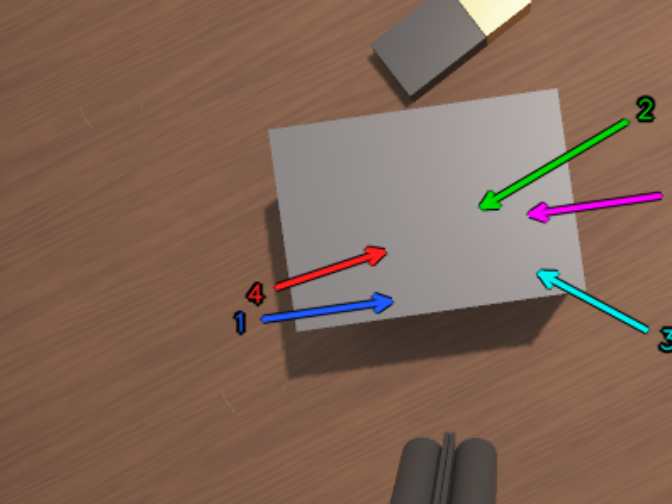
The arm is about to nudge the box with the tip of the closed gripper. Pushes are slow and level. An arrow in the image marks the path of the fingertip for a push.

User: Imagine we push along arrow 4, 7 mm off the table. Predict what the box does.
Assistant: It slides along with almost no turn.
